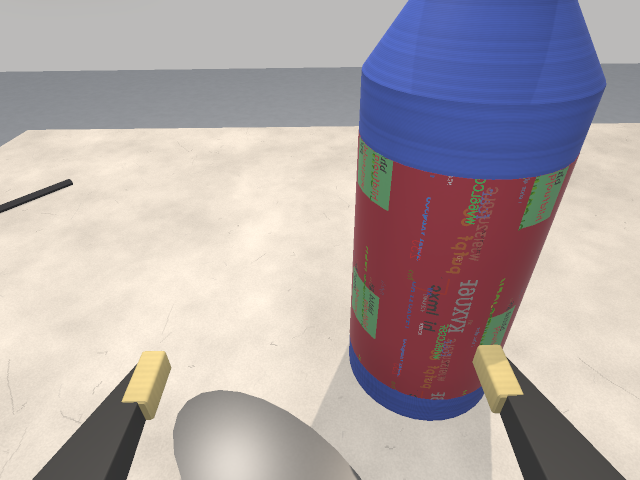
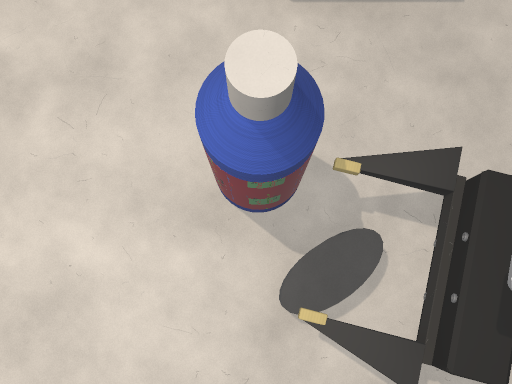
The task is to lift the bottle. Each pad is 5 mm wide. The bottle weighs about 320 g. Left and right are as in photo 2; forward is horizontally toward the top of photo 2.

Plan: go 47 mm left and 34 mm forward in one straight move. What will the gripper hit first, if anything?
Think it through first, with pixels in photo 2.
Path of the gripper's tip: (317, 236) to (238, 180)
Height above the table: 62 mm to 62 mm
After 18 mm, a finger hits the bottle at (309, 152).
Answer: The bottle
